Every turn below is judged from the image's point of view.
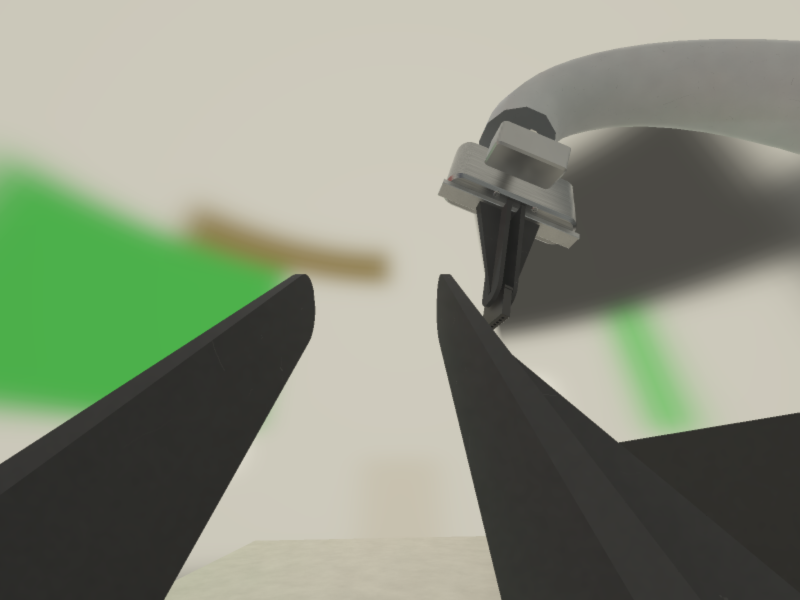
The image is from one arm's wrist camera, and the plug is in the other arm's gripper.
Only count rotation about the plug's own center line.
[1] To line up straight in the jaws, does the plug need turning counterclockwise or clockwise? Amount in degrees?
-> Counterclockwise, 4 deg
